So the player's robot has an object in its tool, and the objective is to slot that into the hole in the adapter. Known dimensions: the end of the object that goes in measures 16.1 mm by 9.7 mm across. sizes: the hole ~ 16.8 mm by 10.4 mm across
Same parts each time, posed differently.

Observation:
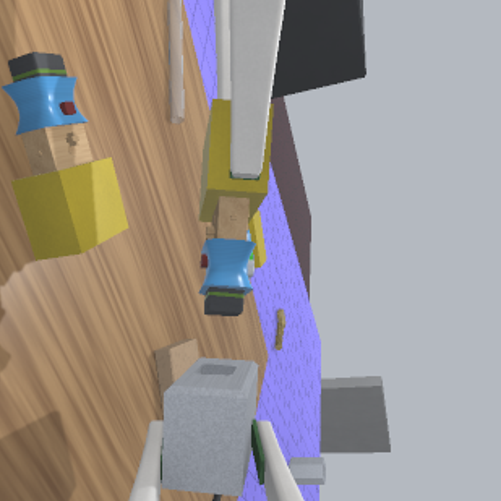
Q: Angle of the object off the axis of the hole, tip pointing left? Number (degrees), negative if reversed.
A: 1
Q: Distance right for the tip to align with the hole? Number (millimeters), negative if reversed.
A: -1
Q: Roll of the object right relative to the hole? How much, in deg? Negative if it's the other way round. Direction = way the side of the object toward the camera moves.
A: 12

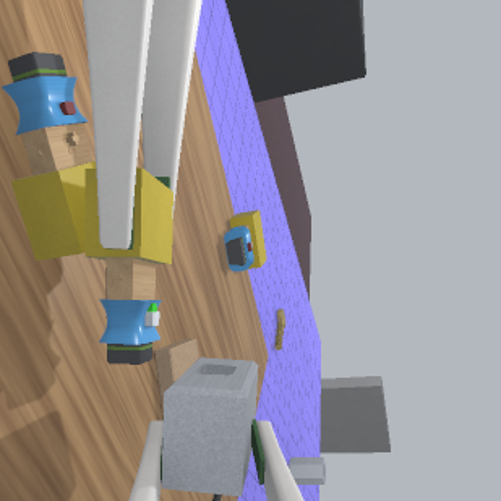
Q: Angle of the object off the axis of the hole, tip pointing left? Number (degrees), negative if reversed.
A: 0
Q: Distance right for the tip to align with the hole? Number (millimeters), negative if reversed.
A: 25
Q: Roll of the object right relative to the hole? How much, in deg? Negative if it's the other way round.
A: -2
